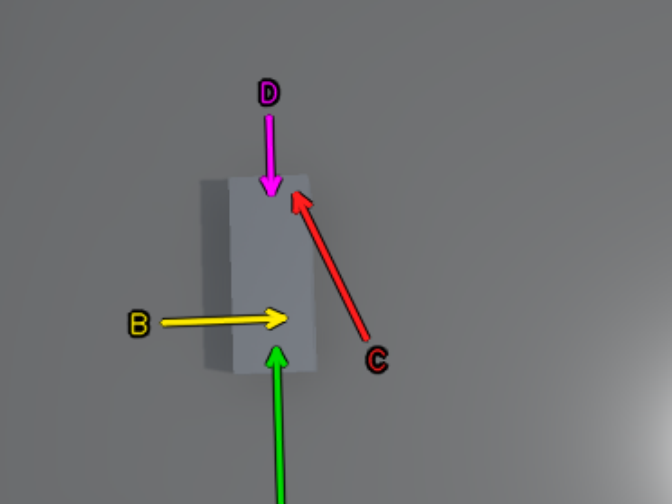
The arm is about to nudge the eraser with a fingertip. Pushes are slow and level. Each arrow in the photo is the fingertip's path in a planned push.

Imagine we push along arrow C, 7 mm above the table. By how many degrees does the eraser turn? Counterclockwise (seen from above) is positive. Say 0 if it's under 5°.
14
